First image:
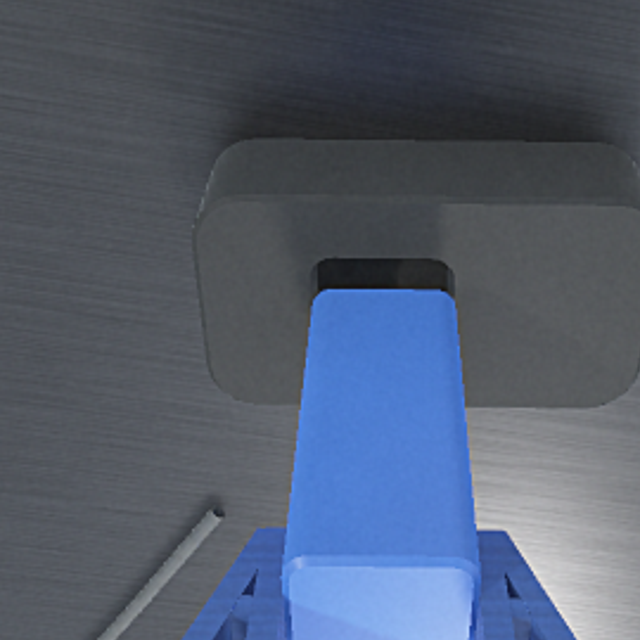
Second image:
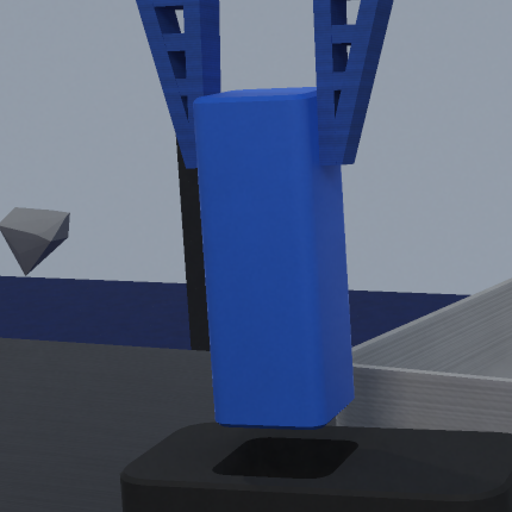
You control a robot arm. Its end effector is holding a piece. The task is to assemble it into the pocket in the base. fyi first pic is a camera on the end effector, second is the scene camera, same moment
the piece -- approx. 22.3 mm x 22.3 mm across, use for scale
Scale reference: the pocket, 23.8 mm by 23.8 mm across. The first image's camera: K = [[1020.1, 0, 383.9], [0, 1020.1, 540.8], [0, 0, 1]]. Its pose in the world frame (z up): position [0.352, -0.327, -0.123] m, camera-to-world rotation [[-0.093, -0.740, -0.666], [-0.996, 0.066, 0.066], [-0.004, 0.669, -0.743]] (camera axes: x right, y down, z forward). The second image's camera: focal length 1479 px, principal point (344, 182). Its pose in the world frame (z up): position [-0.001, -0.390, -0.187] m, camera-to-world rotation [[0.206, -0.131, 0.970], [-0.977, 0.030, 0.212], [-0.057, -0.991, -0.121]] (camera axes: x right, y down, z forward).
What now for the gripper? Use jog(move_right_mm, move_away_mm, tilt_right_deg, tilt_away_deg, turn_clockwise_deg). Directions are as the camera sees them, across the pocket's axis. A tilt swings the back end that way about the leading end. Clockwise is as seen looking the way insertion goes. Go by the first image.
jog(-0.3, 0.4, 0, 0, 0)

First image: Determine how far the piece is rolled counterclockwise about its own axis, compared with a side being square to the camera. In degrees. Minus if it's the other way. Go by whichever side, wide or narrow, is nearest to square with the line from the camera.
0.0
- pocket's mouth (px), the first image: (381, 324)
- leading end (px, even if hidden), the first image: (383, 349)
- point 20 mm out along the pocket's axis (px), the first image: (380, 391)
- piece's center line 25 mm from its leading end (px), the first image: (382, 443)
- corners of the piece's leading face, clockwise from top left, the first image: (317, 291), (450, 292), (444, 403), (321, 402)
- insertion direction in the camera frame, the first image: [0.00, -0.67, 0.74]
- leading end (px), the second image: (286, 412)
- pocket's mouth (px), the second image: (286, 457)
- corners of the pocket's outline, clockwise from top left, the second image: (205, 474), (251, 436), (364, 440), (325, 479)
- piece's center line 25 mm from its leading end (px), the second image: (278, 284)
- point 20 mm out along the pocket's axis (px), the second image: (280, 355)
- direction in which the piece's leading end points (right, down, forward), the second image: [0.06, 0.99, 0.12]
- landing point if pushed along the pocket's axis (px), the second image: (289, 456)
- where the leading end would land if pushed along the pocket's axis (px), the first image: (383, 322)
